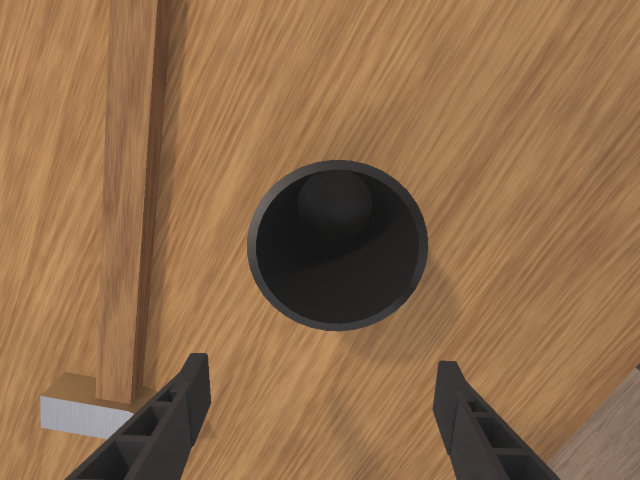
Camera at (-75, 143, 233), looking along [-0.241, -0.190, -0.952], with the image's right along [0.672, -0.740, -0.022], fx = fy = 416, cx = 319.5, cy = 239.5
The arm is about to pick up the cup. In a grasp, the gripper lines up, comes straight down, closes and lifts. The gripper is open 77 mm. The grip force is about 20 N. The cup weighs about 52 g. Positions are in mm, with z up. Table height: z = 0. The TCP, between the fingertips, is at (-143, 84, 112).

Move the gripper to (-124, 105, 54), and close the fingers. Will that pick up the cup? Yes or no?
No
